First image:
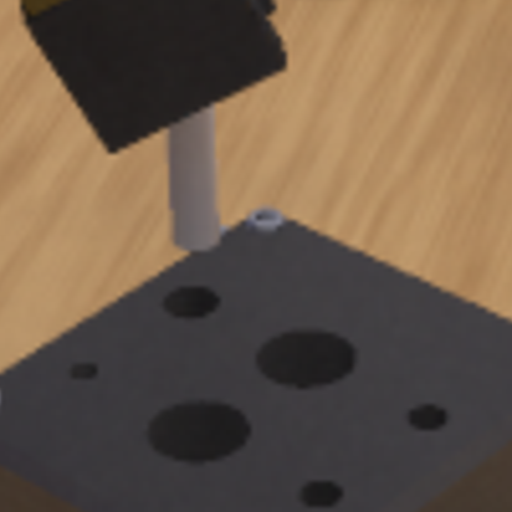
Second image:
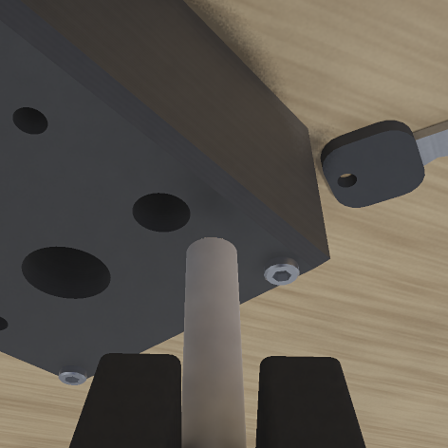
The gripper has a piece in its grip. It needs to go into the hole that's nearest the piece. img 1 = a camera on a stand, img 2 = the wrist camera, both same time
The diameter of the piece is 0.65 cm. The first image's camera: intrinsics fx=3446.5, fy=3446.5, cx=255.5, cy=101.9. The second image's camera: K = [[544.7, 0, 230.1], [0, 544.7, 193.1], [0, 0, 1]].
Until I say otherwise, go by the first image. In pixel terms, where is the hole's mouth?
(191, 302)
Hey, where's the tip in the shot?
(196, 241)
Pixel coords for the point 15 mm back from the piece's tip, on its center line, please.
(191, 144)
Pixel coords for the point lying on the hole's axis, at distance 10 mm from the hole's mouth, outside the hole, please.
(187, 239)
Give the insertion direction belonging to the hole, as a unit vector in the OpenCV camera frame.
[0.04, 0.86, 0.51]
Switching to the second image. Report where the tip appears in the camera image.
(211, 251)
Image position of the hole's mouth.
(161, 213)
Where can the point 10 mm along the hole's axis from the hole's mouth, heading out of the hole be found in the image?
(154, 274)
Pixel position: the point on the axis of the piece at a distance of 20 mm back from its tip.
(213, 403)
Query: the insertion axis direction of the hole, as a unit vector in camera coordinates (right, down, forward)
[-0.01, -0.71, 0.70]
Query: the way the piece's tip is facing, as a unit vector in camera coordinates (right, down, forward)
[-0.03, -0.71, 0.70]
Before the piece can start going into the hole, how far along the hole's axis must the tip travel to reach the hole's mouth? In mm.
5.2 mm
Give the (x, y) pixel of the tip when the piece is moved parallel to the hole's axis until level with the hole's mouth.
(212, 221)
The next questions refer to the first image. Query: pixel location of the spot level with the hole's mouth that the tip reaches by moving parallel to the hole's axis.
(197, 273)
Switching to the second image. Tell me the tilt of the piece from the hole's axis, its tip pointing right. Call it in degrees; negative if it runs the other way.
-1.3
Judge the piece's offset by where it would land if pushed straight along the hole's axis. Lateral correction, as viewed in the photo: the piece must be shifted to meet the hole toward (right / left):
Left
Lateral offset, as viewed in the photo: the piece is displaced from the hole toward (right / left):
Right
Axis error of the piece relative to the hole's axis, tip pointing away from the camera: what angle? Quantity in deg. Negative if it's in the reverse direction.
-0.1
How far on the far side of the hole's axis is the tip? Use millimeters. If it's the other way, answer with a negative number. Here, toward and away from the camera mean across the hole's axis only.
0.9
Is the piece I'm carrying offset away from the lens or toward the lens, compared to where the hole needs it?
It's offset away from the lens.
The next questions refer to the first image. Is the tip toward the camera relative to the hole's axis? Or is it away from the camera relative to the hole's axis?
away
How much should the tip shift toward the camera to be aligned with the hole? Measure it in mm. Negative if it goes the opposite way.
6.9
